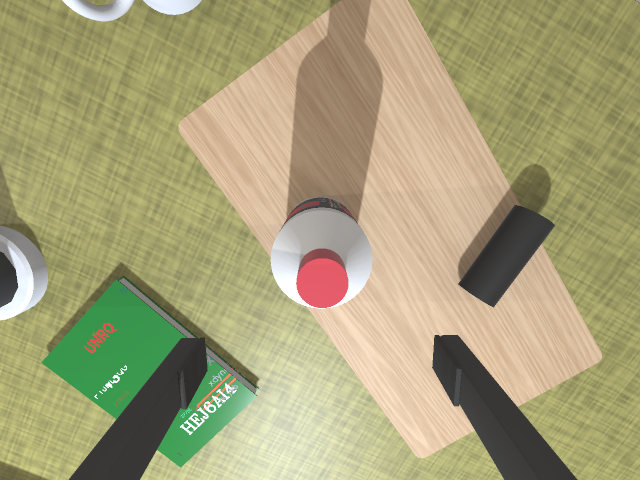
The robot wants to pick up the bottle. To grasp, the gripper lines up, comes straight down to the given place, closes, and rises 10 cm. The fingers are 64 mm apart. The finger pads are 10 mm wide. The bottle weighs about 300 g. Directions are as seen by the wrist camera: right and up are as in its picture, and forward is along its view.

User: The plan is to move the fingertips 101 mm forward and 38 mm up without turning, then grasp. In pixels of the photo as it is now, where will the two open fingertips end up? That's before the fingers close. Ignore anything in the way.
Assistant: [263, 230] and [374, 229]

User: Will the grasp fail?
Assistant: Yes

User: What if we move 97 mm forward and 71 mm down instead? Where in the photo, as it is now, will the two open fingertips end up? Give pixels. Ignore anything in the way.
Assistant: [263, 422] and [376, 421]

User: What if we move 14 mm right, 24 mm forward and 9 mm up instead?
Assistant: [269, 304] and [449, 303]

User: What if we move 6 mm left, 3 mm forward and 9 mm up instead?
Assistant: [188, 320] and [408, 317]

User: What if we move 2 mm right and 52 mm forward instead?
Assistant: [250, 313] and [397, 312]

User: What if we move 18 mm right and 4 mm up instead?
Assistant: [268, 338] and [494, 336]

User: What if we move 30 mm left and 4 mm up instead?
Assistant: [102, 340] and [328, 338]

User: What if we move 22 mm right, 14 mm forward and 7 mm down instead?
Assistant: [288, 360] and [486, 357]

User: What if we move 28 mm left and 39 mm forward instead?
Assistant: [168, 321] and [330, 319]
